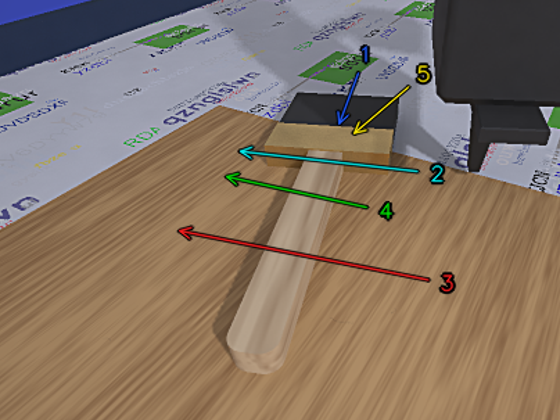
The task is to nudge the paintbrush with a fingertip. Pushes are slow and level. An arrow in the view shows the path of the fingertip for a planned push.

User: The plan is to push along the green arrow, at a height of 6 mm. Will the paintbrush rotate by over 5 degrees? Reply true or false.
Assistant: true
